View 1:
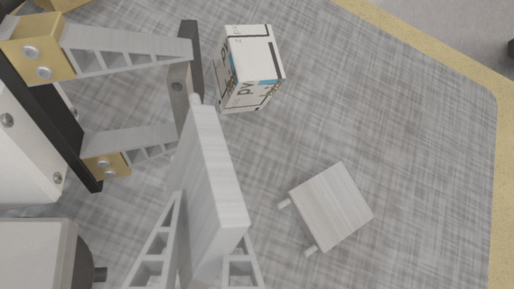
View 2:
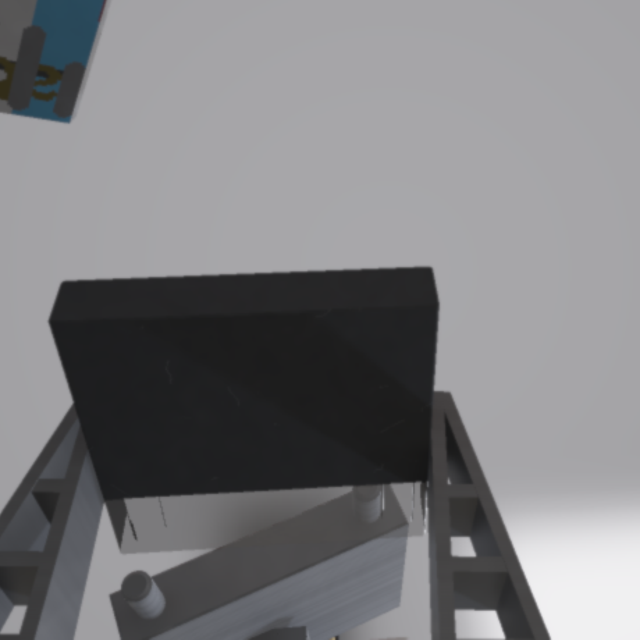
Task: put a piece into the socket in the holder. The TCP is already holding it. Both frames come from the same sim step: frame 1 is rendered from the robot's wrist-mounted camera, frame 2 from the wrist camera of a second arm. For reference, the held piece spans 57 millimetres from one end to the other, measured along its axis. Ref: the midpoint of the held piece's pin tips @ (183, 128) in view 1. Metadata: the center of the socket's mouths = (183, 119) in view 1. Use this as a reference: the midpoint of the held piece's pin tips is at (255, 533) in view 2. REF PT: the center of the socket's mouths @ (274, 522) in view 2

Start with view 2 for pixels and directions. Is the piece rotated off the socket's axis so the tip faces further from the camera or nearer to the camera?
Nearer

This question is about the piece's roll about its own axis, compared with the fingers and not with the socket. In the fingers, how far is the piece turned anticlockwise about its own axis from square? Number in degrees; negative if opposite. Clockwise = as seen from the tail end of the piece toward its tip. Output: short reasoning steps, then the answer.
Across its tip, its midline runs from (120, 591) to (379, 480)
Square in the fingers, that would run from (116, 543) to (390, 524)
So it's rolled about 20° clockwise
=> -20

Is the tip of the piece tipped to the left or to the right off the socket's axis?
Left

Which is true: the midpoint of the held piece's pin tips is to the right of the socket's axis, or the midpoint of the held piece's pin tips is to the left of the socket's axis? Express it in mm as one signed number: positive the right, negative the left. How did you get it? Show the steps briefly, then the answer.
Tip at (255, 533), socket at (274, 522)
Gap along the axis ≈ 2.3 mm
Pushed straight in, it lands at (253, 523)
Its miss has a component of 20.9 px to the left
Scale that way ≈ 7.57 px/mm
Offset = 20.9 / 7.57 = 2.8 mm
=> -2.8

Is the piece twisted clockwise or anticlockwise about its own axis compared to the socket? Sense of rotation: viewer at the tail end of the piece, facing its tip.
Clockwise

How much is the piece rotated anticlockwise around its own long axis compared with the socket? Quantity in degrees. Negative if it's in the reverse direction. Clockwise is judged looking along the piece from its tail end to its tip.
-20

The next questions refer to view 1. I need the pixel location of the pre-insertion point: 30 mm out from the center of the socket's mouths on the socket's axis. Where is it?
(171, 182)

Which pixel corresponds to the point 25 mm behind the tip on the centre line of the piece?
(193, 178)

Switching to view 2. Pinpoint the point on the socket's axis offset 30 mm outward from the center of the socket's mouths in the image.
(288, 637)

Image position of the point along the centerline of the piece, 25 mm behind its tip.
(271, 586)

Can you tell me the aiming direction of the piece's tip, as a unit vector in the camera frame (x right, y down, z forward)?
[0.02, -0.58, -0.81]

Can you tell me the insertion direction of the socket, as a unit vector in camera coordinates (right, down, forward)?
[0.01, -0.78, -0.63]

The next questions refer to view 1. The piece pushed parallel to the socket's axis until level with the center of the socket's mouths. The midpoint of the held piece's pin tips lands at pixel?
(184, 124)

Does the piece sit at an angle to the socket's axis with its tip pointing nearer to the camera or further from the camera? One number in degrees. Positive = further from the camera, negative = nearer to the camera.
+5

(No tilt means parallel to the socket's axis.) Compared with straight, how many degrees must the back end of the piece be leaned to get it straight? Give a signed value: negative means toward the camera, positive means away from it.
+5°

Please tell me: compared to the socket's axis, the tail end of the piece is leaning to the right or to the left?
Right

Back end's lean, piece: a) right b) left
a
